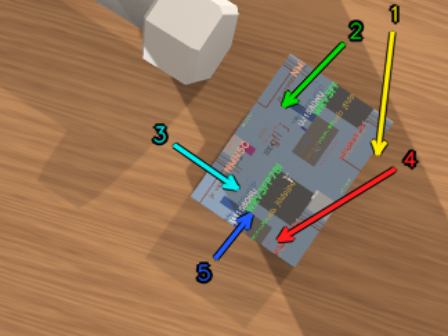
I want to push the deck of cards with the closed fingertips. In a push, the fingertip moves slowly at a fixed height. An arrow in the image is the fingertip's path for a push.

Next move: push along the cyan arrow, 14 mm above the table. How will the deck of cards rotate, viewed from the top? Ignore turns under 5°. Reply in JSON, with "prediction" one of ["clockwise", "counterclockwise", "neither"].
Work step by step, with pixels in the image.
The push goes from (175, 145) to (236, 187).
In the image, it goes mostly right.
The center of mass is at (292, 162).
The push's line passes below the center of mass.
Pushing right, below the center of mass, turns it counterclockwise.
Answer: {"prediction": "counterclockwise"}
